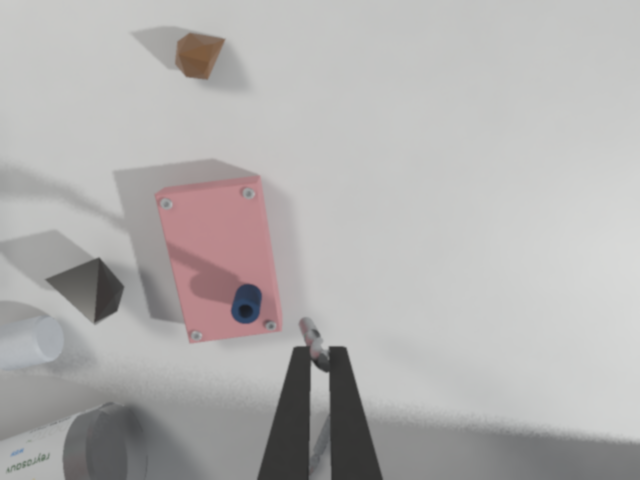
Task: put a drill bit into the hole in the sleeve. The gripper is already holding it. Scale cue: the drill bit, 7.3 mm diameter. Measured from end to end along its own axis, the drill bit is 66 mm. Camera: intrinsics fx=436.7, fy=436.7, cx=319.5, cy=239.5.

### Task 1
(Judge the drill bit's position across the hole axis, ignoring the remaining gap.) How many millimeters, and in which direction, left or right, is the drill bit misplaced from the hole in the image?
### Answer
30.5 mm, right
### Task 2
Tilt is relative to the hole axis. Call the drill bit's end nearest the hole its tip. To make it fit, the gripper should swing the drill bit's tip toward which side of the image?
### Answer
Right
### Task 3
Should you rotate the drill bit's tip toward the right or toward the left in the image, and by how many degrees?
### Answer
Toward the right, 2°
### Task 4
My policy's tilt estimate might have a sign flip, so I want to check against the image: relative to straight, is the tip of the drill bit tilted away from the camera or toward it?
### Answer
The tip is tilted away from the camera.
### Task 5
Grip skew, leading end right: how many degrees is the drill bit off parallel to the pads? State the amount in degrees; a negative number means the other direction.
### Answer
-7
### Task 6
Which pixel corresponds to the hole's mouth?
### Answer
(245, 311)
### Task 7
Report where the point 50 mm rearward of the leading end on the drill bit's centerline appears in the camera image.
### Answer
(318, 350)
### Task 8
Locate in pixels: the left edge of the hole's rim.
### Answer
(237, 311)
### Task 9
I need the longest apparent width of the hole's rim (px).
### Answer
15 px
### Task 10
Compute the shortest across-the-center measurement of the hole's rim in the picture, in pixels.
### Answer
14 px
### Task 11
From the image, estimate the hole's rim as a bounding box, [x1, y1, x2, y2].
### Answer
[237, 304, 252, 318]
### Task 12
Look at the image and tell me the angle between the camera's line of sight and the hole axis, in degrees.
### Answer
27°
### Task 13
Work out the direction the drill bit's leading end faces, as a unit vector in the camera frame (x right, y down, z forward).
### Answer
[-0.13, -0.01, 0.99]
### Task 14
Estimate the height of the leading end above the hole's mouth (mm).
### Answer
11.6 mm
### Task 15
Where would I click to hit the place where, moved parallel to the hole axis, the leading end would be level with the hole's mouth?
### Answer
(305, 313)
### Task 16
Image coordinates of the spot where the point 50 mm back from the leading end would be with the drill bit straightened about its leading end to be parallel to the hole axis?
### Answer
(310, 386)
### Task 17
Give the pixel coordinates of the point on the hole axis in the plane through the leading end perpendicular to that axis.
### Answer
(242, 322)
